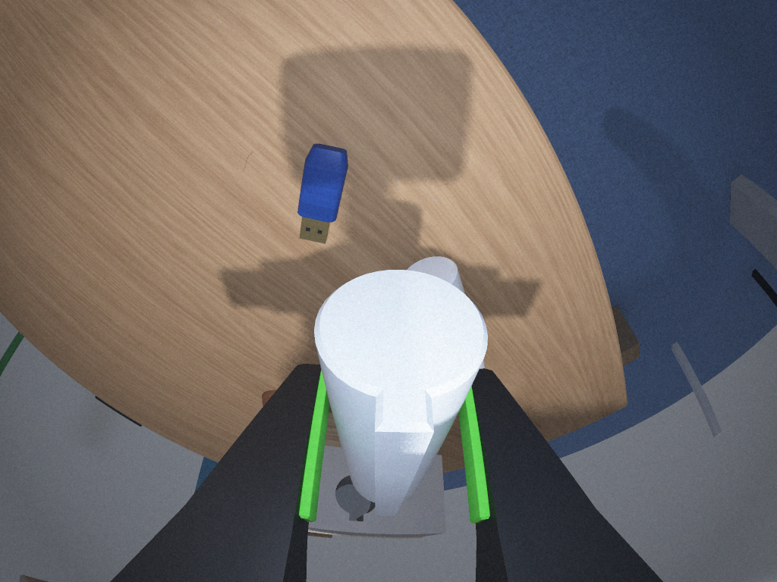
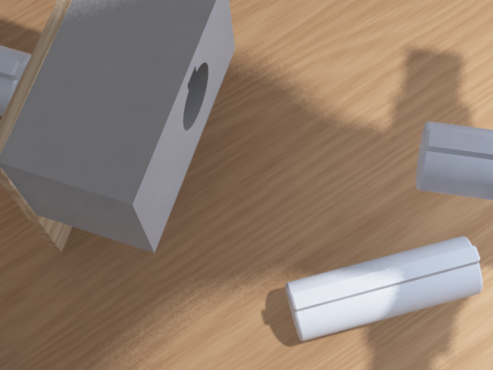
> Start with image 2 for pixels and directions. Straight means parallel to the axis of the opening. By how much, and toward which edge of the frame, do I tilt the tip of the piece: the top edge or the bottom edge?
9° toward the top edge
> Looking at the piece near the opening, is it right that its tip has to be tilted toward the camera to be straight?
No
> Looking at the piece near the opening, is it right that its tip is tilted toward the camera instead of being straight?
Yes
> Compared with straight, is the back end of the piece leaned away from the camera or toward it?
Away from the camera
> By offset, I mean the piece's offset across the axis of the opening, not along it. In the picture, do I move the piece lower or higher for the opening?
Move it lower in the picture.
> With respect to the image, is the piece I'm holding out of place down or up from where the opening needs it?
up
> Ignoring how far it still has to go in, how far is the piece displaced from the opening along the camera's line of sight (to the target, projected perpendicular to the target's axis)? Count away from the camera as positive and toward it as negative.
-5.6 mm
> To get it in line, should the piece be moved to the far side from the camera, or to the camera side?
To the far side from the camera, 5.6 mm.
